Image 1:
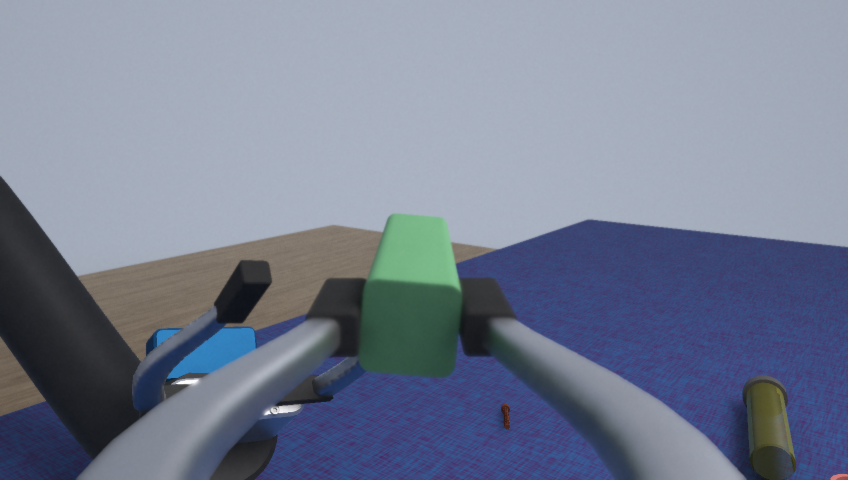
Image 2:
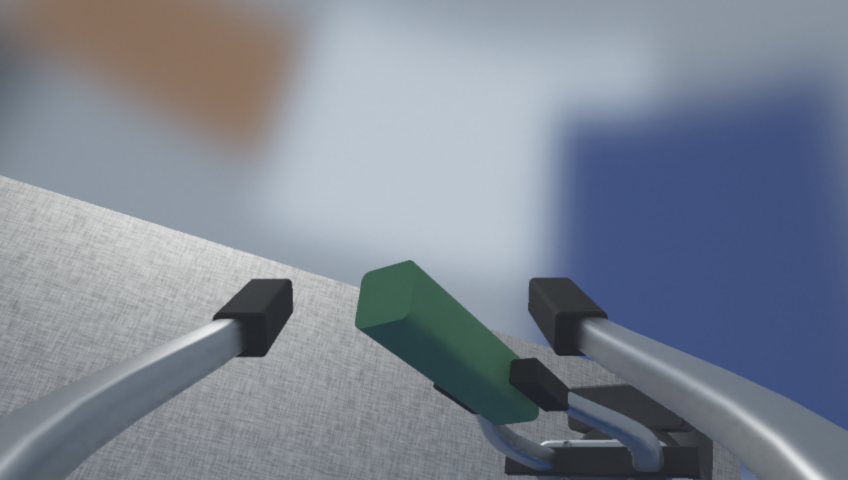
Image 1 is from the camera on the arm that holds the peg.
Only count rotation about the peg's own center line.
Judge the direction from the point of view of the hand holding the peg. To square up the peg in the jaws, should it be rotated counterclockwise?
Yes

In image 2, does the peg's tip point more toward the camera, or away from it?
Toward

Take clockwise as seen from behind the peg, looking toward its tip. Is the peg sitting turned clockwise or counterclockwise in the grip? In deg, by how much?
Clockwise, 5°

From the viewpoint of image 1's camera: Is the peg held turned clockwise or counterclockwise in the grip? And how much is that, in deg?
Clockwise, 5°

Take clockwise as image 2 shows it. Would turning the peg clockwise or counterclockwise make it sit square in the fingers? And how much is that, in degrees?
Clockwise, 5°

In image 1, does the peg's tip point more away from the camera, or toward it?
Away
